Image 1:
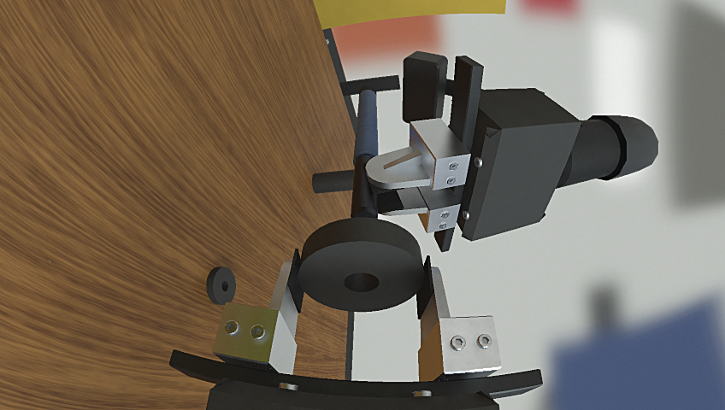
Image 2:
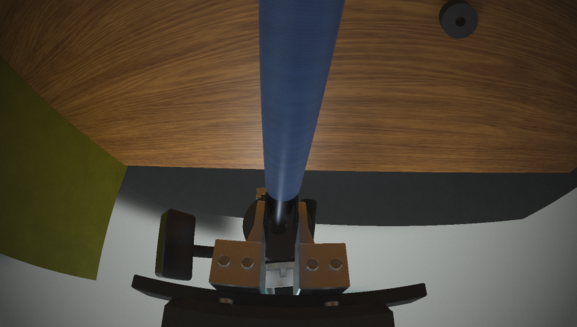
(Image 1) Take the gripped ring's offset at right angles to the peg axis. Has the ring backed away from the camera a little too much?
No
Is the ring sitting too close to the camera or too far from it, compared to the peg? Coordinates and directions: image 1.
Too close
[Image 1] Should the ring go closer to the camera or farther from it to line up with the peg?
Farther
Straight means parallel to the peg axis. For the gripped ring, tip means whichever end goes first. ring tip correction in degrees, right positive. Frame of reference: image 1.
2
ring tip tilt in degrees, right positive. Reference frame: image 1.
-2
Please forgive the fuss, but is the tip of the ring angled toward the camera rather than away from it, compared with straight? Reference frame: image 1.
No
